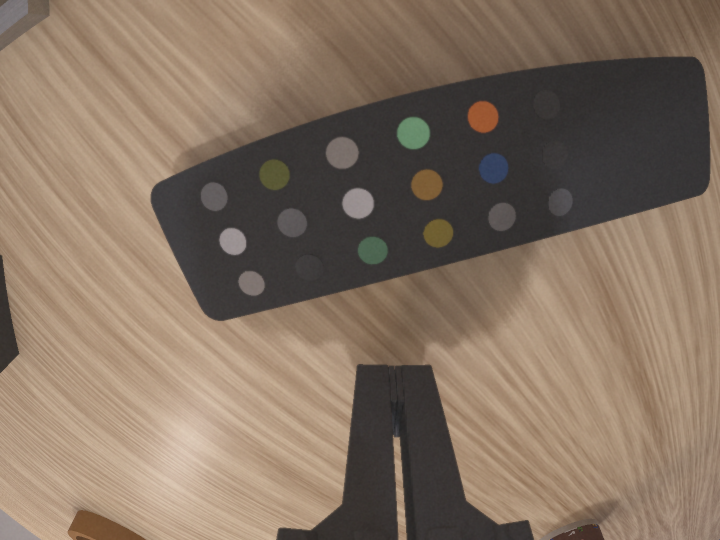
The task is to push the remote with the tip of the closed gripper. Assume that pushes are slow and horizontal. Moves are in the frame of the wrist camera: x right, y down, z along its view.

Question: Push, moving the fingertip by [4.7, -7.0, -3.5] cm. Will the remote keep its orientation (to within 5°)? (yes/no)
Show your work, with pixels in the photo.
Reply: The push goes from [392, 384] to [585, 134].
In the photo, it goes mostly up.
The center of mass is at [468, 165].
The push's line passes right of the center of mass.
Pushing up, right of the center of mass, turns it counterclockwise.
Answer: no
